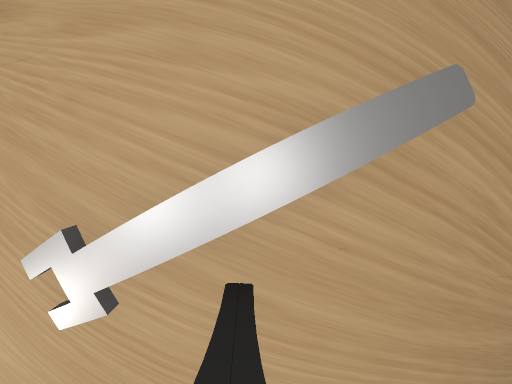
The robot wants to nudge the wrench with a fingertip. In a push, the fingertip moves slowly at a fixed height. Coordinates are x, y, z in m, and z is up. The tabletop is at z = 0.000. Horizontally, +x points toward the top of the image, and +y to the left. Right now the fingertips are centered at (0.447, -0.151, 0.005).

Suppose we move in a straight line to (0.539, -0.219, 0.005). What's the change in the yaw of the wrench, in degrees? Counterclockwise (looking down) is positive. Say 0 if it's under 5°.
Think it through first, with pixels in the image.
The push goes from (239, 285) to (390, 79).
In the image, it goes mostly up.
The center of mass is at (198, 214).
The push's line passes right of the center of mass.
Pushing up, right of the center of mass, turns it counterclockwise.
Answer: 10
